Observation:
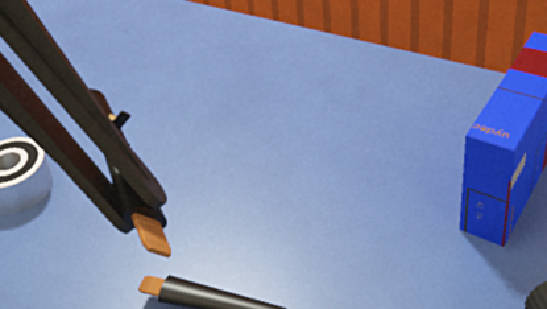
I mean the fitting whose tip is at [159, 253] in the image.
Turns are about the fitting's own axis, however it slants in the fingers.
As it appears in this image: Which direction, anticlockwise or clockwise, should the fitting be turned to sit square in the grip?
clockwise
